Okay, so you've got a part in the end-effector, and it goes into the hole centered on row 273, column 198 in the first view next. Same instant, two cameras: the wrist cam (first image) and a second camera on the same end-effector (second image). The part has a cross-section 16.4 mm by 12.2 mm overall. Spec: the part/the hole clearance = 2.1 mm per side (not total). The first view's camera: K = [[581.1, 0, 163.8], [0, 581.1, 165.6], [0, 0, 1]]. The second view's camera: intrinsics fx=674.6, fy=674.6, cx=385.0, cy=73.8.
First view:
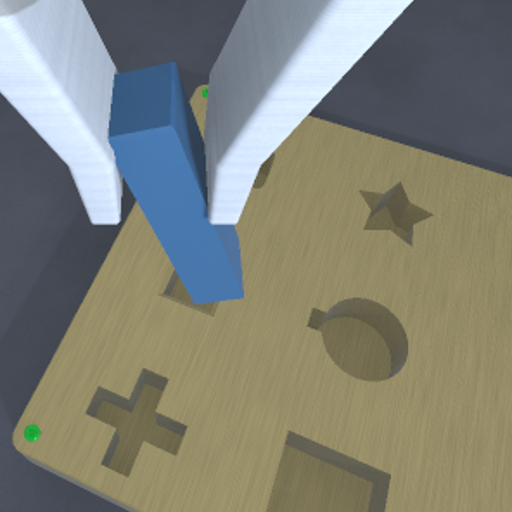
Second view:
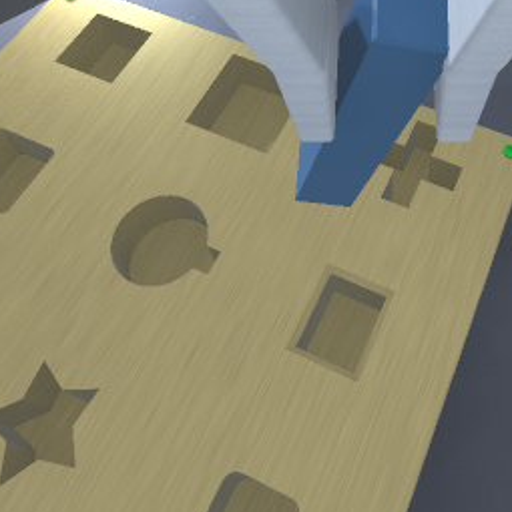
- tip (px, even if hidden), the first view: [218, 272]
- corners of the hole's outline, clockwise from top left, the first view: [186, 239], [231, 256], [210, 310], [163, 291]
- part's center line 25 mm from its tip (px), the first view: [194, 218]
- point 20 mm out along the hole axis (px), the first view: [201, 245]
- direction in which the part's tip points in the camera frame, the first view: [0.28, 0.61, 0.74]
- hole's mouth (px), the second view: [341, 319]
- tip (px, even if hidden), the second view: [324, 169]
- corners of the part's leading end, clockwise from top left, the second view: [302, 136], [349, 142], [347, 205], [297, 199]
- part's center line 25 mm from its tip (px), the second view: [351, 118]
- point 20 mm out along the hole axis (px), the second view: [337, 294]
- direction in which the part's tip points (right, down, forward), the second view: [-0.28, 0.51, 0.81]
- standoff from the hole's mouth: 43.9 mm
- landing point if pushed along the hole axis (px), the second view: [336, 244]
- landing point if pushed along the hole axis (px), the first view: [207, 332]
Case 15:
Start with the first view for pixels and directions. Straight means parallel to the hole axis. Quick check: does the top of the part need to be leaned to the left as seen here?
No.
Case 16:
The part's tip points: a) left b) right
b
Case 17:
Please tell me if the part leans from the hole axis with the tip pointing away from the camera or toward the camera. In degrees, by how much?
toward, 1 degree
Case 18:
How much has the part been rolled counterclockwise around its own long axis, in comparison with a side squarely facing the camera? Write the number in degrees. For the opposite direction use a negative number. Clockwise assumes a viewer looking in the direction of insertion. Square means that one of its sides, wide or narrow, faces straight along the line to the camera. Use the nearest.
-19
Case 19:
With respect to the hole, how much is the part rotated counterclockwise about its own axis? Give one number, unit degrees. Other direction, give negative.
23
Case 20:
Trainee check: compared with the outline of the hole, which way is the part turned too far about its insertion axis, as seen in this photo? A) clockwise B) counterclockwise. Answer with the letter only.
B
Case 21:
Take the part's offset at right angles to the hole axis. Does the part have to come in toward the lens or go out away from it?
out
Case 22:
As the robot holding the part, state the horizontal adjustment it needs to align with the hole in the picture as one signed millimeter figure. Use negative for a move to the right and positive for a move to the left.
+5.6 mm
